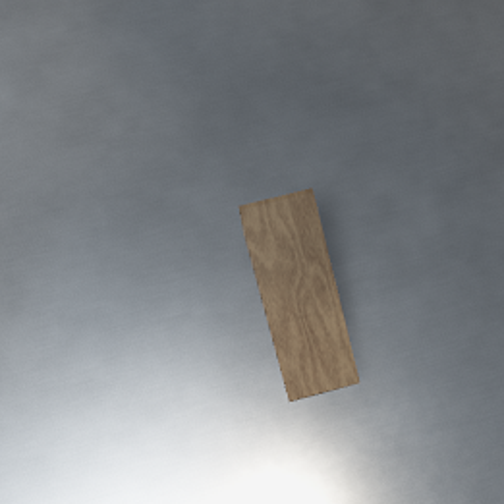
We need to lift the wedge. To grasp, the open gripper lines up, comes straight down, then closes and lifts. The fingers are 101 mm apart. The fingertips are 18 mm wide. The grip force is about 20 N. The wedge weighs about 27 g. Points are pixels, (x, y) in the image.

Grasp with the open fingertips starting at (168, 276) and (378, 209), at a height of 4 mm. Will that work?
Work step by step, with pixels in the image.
Way in: clear.
The fingers overlap it by 26 mm from their tips.
Width at the pads: 31 mm
Once gripped, the pads press on it head-on.
Weight: about 27 g
Center of mass: (293, 276), 23 mm horizontally from the middle of where it's gripped
The pads can hold that.
Answer: Yes
